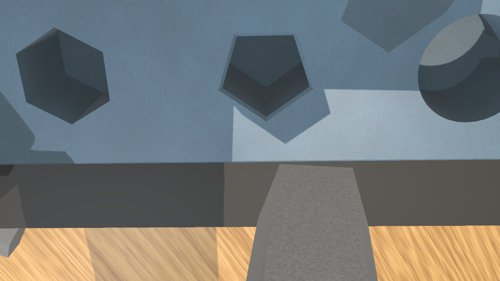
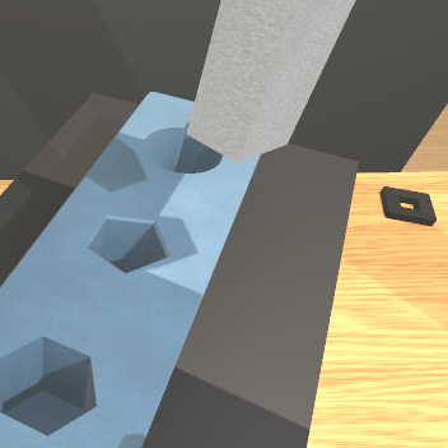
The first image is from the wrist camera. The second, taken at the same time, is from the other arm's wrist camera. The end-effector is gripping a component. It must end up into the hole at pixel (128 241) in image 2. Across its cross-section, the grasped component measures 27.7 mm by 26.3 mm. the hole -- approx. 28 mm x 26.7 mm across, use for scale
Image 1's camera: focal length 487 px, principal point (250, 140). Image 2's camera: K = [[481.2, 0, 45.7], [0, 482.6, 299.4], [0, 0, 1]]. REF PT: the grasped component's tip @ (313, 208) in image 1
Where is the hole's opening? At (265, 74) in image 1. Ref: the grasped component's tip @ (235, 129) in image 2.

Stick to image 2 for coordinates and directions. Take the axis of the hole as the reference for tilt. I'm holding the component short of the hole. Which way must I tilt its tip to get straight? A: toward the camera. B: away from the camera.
A

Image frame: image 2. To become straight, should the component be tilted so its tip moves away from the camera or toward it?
It should be tilted so its tip moves toward the camera.

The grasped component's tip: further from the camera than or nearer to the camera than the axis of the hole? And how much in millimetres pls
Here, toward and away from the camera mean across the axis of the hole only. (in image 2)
Further, 8.0 mm

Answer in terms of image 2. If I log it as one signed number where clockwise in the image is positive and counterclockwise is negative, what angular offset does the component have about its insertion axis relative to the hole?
2°

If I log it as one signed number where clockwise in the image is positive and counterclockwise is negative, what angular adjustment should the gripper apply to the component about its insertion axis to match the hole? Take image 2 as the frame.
-2°
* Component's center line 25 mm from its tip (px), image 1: (313, 274)
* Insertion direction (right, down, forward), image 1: [0.03, -0.39, 0.92]
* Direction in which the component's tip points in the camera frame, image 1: [0.12, -0.41, 0.90]
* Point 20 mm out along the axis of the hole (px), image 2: (136, 197)
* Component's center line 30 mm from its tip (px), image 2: (274, 21)
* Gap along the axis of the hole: 44.5 mm
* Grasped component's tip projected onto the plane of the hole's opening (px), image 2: (197, 241)
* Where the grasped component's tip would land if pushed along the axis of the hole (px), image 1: (301, 138)

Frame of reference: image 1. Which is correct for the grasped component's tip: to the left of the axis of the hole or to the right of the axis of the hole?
Right
